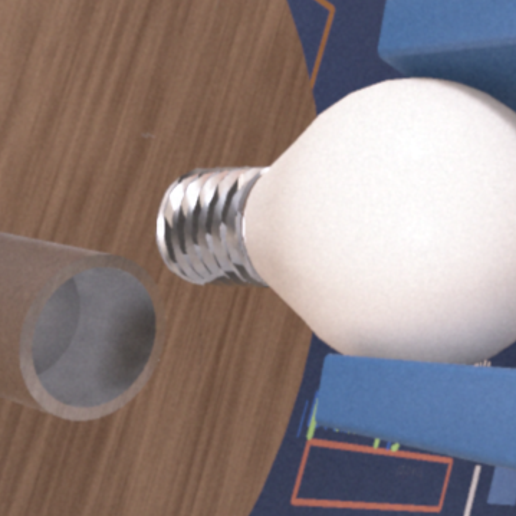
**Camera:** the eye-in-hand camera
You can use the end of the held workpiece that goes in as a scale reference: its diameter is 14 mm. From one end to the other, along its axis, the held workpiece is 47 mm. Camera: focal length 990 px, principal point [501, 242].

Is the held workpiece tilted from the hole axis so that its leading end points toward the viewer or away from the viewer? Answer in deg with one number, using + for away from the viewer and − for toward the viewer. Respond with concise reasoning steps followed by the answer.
Leading end at [198, 227]
30 mm back along its center line: [407, 227]
If it were straight, that would be at [399, 260]
The difference has a component of 1.4 px away from the viewer
At about 5.85 px/mm, that's 1.4 / 5.85 = 0.2 mm
Its rear end leans asin(0.2 / 30) = 0° that way
Answer: 0
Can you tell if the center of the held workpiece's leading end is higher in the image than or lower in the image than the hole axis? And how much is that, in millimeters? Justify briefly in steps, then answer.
Leading end at [198, 227], hole at [97, 337]
Gap along the axis ≈ 0.9 mm
Pushed straight in, it lands at [193, 226]
Its miss has a component of 128.4 px toward the top of the picture
Scale that way ≈ 8.81 px/mm
Offset = 128.4 / 8.81 = 14.6 mm
Answer: 14.6 mm higher
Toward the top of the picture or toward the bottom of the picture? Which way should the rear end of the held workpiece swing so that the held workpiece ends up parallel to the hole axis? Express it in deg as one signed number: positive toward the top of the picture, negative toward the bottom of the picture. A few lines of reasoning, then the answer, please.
Leading end at [198, 227]
30 mm back along its center line: [407, 227]
If it were straight, that would be at [399, 260]
The difference has a component of 34.6 px toward the top of the picture
At about 9.64 px/mm, that's 34.6 / 9.64 = 3.6 mm
Its rear end leans asin(3.6 / 30) = 7° that way, so its leading end points toward the bottom of the picture
Answer: -7
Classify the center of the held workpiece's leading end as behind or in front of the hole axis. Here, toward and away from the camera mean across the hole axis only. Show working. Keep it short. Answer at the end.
Leading end at [198, 227], hole at [97, 337]
Gap along the axis ≈ 0.9 mm
Pushed straight in, it lands at [193, 226]
Its miss has a component of 65.0 px away from the viewer
Scale that way ≈ 7.07 px/mm
Offset = 65.0 / 7.07 = 9.2 mm
Answer: Behind
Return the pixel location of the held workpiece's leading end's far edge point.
[238, 238]
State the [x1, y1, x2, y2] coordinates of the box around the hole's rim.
[32, 267, 156, 407]
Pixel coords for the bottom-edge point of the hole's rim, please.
[79, 407]
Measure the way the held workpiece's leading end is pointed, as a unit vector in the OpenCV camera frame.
[-0.87, -0.01, 0.49]
